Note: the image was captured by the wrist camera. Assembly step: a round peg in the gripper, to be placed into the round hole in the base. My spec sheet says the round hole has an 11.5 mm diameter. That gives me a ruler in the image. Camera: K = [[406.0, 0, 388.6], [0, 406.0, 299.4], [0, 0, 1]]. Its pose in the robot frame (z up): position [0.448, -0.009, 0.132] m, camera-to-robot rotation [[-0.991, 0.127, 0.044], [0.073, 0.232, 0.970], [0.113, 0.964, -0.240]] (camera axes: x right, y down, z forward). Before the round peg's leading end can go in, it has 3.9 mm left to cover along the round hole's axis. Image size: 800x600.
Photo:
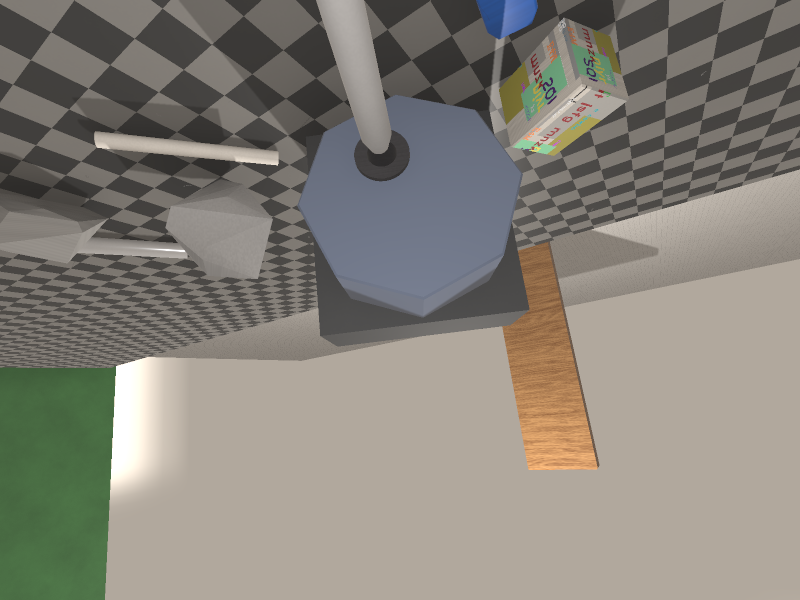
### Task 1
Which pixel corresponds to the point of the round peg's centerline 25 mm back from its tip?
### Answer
(366, 96)
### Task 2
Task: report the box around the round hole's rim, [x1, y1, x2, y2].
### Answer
[366, 140, 396, 166]
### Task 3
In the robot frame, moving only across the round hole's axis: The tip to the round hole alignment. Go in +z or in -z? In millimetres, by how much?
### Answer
0.6 mm +z
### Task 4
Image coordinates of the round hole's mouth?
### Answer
(381, 153)
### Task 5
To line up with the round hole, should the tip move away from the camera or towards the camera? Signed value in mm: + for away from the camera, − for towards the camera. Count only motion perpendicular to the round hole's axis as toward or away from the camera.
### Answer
-0.6
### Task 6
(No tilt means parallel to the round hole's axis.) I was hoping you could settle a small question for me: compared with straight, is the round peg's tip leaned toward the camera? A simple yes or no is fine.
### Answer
Yes
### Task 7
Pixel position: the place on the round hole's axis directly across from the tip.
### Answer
(380, 147)
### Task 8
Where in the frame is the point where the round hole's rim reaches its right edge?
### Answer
(396, 150)
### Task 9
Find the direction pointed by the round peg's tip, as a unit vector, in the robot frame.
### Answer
[-0.07, 1.00, 0.04]
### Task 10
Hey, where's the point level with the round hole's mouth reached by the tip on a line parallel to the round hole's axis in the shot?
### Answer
(380, 152)
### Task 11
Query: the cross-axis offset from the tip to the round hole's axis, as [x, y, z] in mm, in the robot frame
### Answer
[-0.5, 0.0, 0.6]
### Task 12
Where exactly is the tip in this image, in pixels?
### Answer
(379, 146)
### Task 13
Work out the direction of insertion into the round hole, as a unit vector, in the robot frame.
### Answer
[0.00, 1.00, 0.00]
